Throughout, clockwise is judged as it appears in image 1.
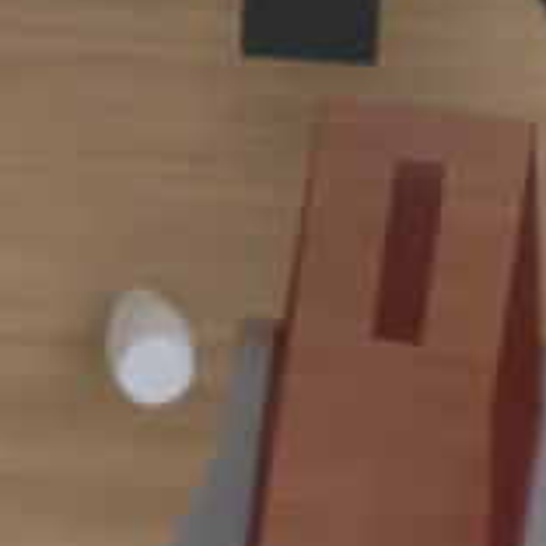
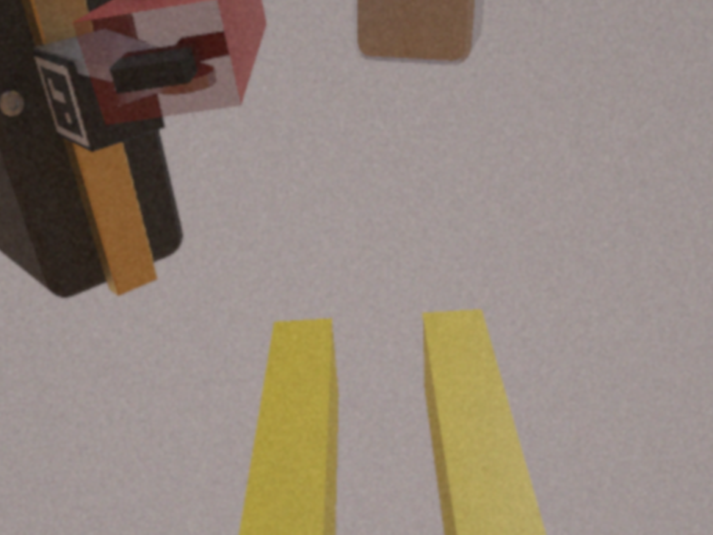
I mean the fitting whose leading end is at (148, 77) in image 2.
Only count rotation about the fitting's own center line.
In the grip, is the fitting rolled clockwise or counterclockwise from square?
clockwise

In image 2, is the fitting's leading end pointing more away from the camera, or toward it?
toward

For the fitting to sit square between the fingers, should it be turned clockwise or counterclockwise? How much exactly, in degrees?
counterclockwise, 3 degrees

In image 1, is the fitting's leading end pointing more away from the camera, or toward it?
away
